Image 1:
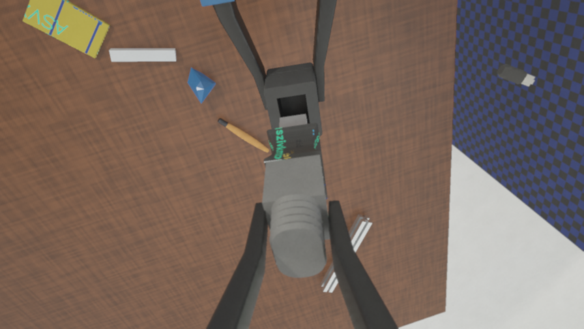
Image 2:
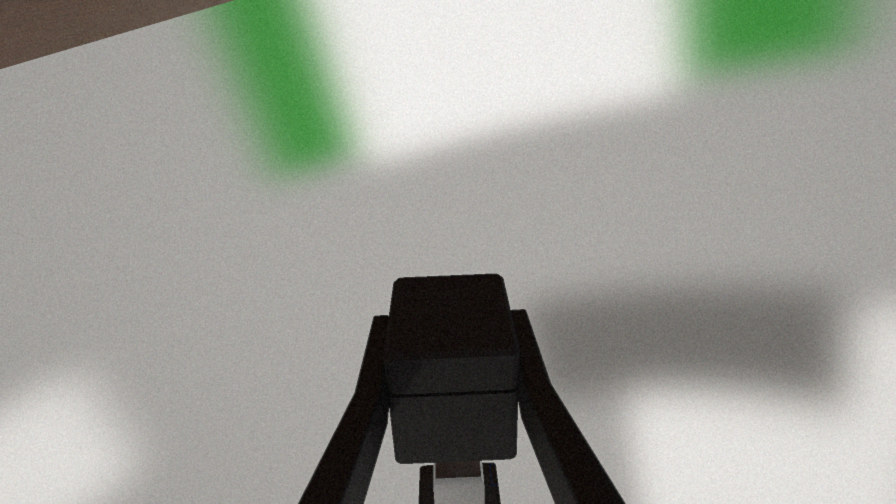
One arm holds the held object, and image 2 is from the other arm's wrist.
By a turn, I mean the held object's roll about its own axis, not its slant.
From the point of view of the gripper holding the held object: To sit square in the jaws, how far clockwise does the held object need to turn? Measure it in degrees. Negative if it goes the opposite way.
7
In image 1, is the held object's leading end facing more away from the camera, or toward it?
Away
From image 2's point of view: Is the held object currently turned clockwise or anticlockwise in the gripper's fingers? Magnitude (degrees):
Clockwise, 7°
